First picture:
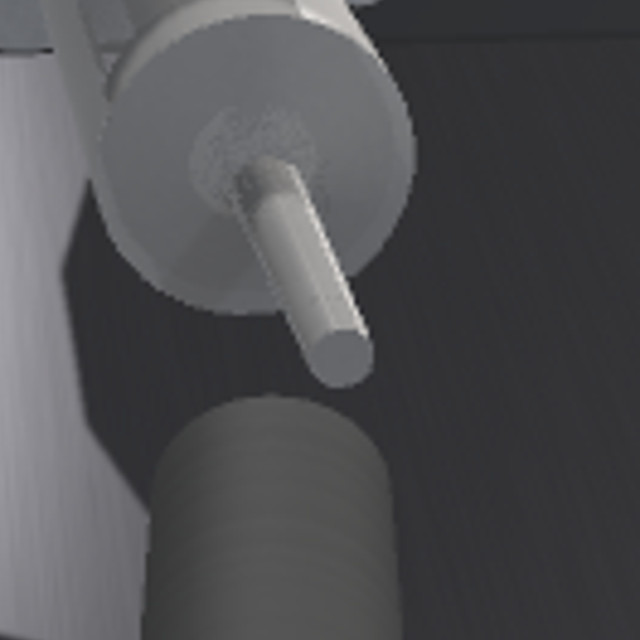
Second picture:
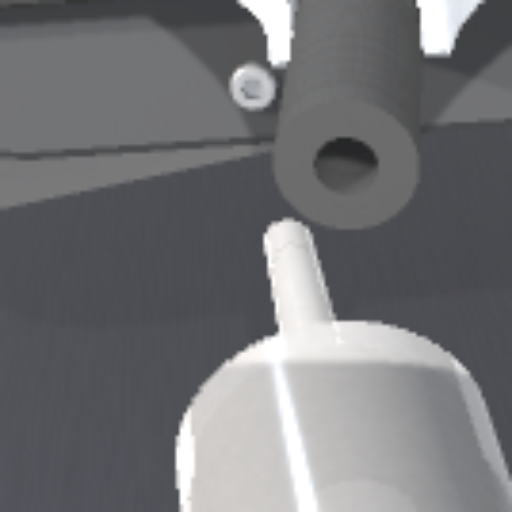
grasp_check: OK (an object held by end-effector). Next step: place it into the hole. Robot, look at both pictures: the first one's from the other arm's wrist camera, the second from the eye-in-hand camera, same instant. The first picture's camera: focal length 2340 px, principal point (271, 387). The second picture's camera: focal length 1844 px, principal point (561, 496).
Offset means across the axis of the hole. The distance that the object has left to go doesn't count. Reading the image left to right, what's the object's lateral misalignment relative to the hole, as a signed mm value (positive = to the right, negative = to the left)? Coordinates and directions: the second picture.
-3.4 mm
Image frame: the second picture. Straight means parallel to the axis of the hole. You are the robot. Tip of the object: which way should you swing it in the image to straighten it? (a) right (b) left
a
